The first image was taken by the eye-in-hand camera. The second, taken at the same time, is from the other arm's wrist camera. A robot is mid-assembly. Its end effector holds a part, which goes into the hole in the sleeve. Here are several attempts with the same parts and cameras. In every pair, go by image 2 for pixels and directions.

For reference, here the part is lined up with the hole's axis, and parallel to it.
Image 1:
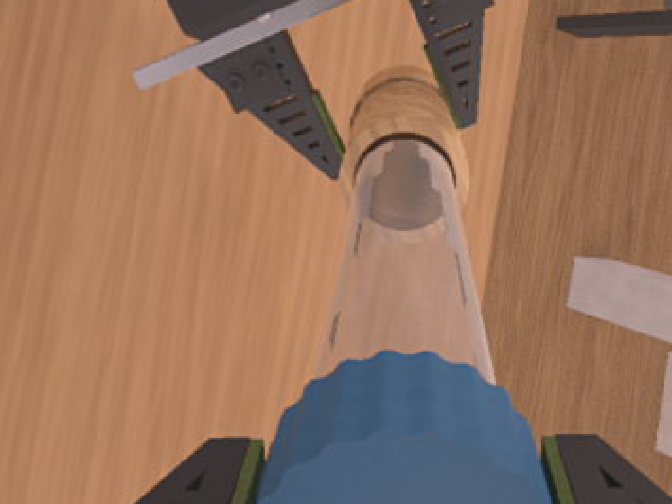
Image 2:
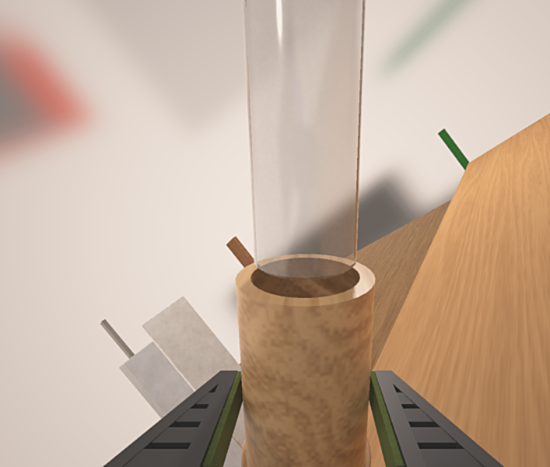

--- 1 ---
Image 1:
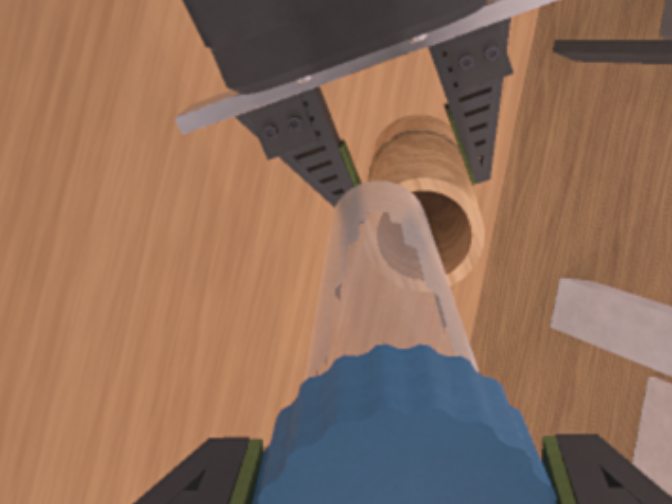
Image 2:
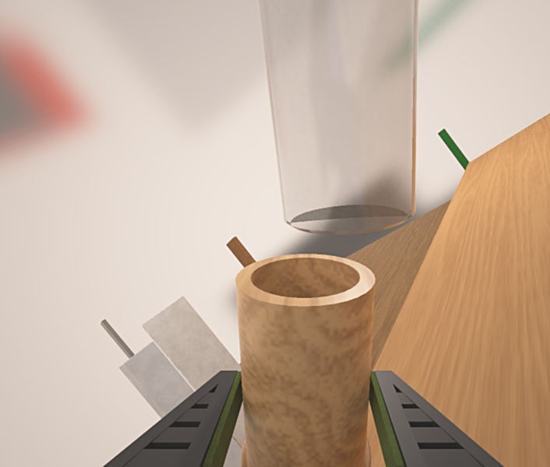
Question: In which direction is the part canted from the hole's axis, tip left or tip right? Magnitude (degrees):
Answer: 5° right
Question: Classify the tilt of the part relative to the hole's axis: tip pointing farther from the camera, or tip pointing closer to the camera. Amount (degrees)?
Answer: 4° farther
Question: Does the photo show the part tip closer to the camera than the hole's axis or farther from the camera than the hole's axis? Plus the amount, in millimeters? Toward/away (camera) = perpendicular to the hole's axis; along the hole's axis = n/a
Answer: 12.0 mm closer
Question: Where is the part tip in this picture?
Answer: [347, 217]
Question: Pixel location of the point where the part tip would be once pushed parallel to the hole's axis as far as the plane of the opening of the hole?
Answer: [345, 296]
